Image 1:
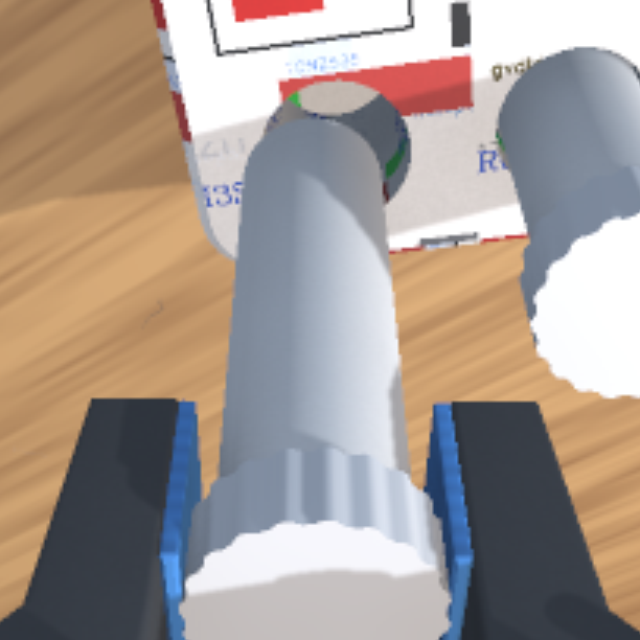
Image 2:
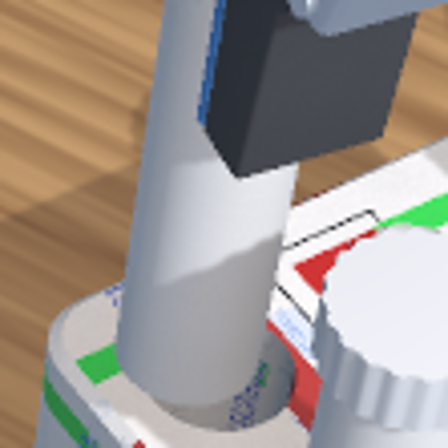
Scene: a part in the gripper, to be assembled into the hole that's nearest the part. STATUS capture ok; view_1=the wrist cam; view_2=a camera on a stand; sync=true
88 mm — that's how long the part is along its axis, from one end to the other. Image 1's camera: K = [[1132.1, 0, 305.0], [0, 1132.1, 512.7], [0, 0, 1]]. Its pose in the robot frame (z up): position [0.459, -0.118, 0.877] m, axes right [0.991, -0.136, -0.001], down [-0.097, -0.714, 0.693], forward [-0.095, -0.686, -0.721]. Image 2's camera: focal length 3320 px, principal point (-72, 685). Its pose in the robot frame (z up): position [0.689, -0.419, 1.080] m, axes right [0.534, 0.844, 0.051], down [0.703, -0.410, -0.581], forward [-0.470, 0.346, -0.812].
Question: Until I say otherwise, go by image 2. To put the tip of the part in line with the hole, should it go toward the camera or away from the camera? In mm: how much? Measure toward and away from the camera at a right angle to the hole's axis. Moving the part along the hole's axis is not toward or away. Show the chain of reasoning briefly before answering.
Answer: Image 2: leading end at (186, 354), hole at (218, 370)
Image 1: leading end at (312, 181), hole at (335, 155)
Let g be the gap along the axis, d the offset away from image 2's camera, and s the offset to the right in image 2
s ≈ -5.0 mm
In image 2 it looks 1.5 mm out along the axis: 0.67 g + 0.75 d + 0.01 s = 1.5
In image 1 it looks 3.7 mm out along the axis: 0.44 g - 0.55 d - 0.71 s = 3.7
Solving: g = 1.4 mm, d = 0.8 mm
So: Toward, 0.8 mm

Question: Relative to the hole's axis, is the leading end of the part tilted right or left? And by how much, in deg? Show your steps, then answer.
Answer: Leading end at (186, 354)
30 mm back along its center line: (211, 210)
If it were straight, that would be at (211, 210)
The difference has a component of 0.0 px right
At about 7.26 px/mm, that's 0.0 / 7.26 = 0.0 mm
Its rear end leans asin(0.0 / 30) = 0° that way
So: 0 deg
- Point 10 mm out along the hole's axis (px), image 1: (336, 187)
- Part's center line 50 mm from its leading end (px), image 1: (313, 380)
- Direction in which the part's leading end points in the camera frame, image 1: [0.00, -0.69, 0.72]
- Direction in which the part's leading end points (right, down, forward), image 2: [-0.05, 0.58, 0.81]
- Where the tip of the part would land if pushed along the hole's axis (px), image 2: (185, 360)
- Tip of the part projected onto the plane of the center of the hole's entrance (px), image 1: (312, 177)

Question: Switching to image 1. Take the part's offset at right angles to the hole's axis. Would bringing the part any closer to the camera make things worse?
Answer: No

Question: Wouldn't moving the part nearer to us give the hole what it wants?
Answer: Yes
